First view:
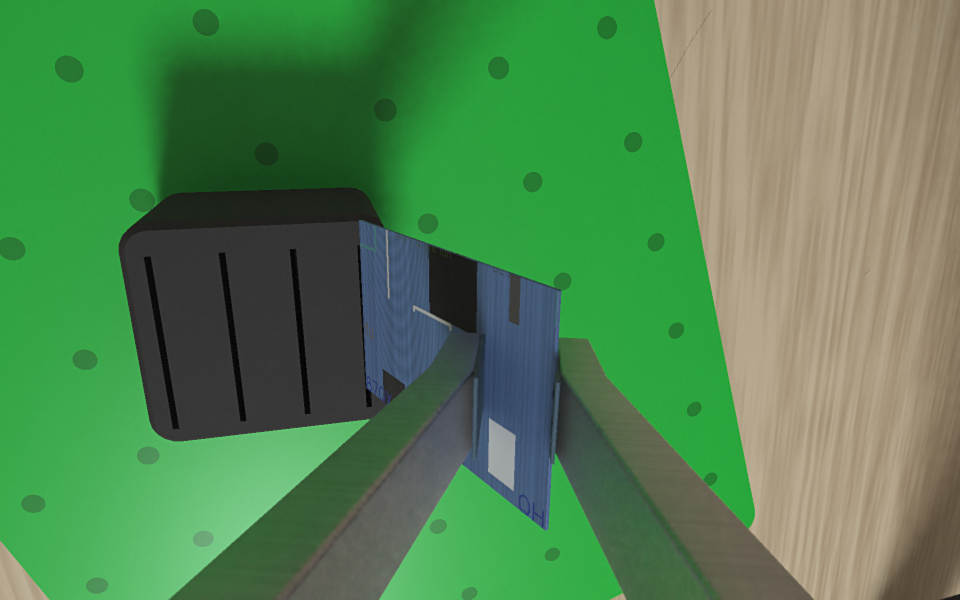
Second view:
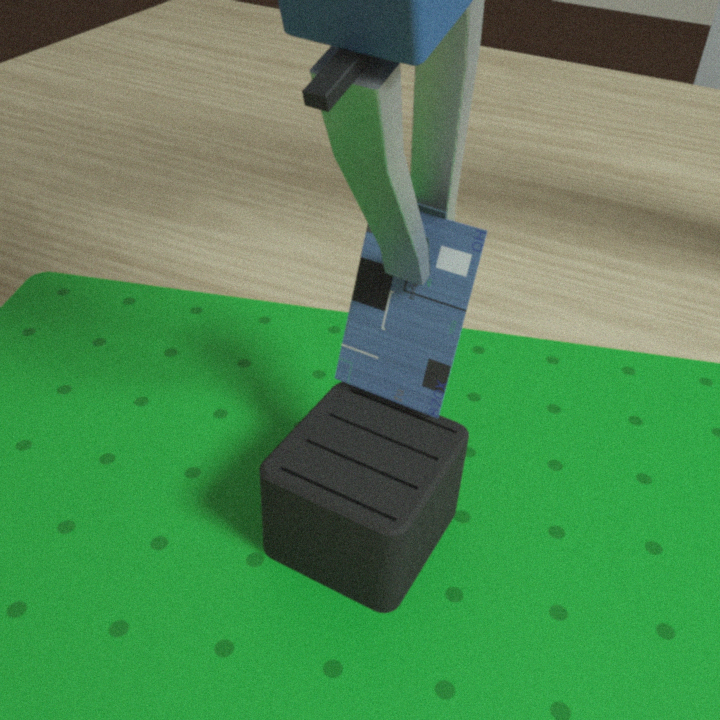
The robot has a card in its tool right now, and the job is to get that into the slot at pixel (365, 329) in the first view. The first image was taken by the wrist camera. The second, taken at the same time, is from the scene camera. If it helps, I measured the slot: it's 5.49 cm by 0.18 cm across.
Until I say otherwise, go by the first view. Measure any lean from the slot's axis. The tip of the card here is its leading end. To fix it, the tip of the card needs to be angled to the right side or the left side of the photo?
It needs to be angled to the right side.
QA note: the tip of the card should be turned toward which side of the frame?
Right
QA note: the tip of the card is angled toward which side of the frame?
Left
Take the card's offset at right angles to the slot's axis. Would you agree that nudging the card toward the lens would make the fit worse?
Yes
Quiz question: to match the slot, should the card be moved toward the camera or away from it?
Away from it
